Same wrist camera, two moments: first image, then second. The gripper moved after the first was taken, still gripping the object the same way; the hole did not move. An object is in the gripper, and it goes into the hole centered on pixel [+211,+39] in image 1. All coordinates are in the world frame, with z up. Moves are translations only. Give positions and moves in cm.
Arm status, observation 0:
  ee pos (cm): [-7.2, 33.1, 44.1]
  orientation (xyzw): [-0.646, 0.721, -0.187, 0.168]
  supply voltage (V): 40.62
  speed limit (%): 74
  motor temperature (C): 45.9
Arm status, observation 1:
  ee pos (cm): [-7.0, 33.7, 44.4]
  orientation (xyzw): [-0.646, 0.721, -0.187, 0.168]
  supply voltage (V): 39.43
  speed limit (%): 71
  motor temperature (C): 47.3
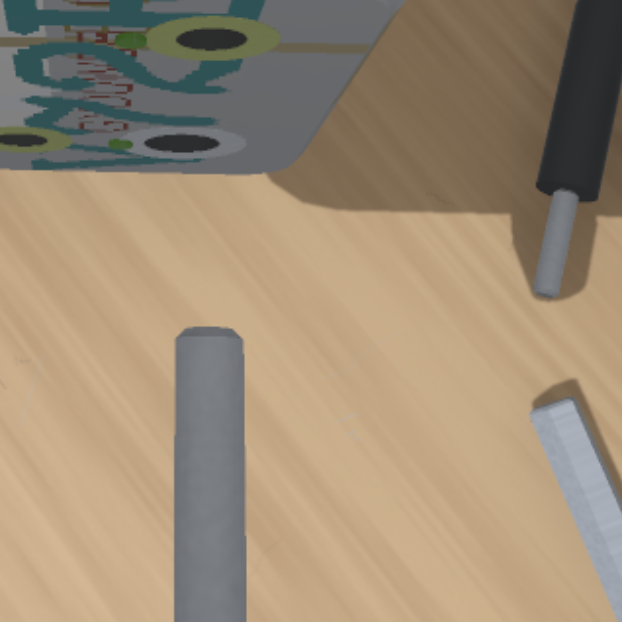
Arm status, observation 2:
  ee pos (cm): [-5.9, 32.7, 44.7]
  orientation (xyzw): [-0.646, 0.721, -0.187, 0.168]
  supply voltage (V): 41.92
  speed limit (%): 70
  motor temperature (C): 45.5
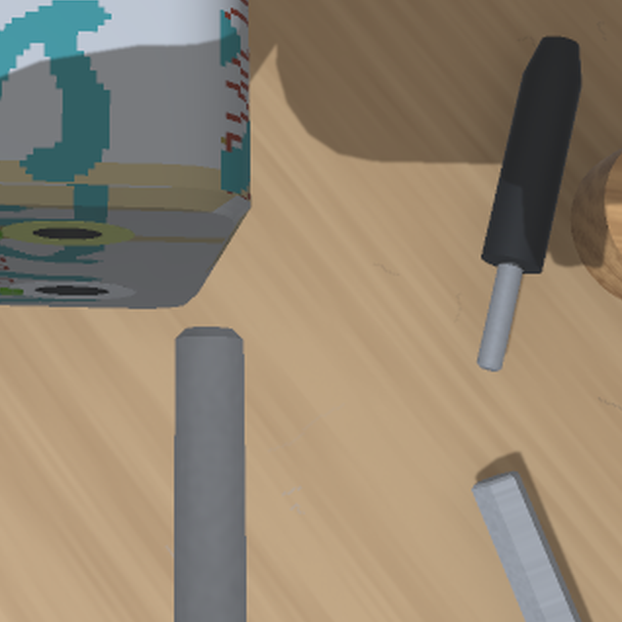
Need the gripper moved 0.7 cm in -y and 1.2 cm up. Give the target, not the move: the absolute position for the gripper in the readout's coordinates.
[-5.9, 32.0, 45.9]
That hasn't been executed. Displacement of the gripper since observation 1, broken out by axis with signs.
[1.1, -1.0, 0.3]
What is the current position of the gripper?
[-5.9, 32.7, 44.7]
